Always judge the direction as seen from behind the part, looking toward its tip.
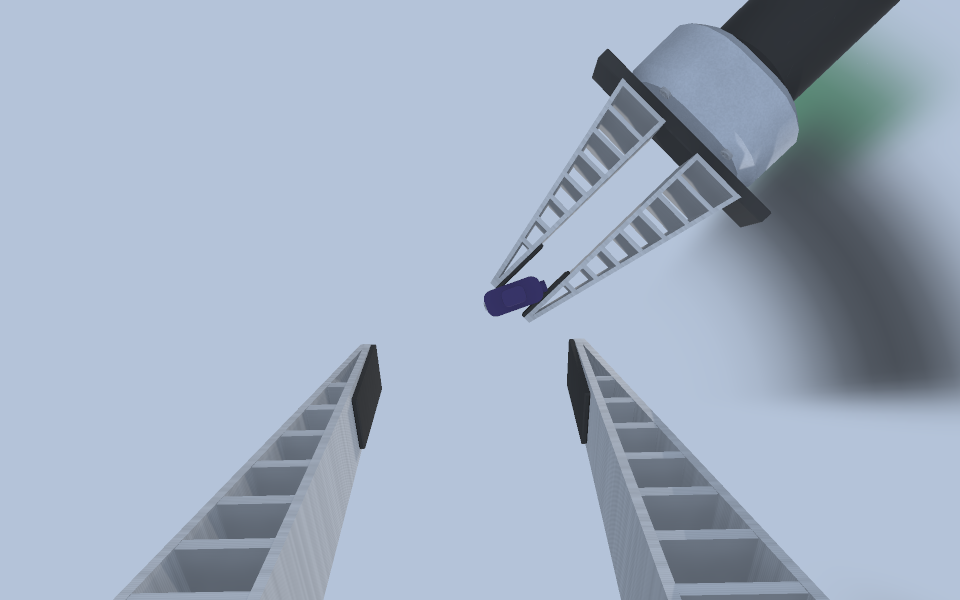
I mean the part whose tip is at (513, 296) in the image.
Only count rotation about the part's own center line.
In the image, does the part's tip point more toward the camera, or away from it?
Toward
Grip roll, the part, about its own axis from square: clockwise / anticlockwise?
Anticlockwise
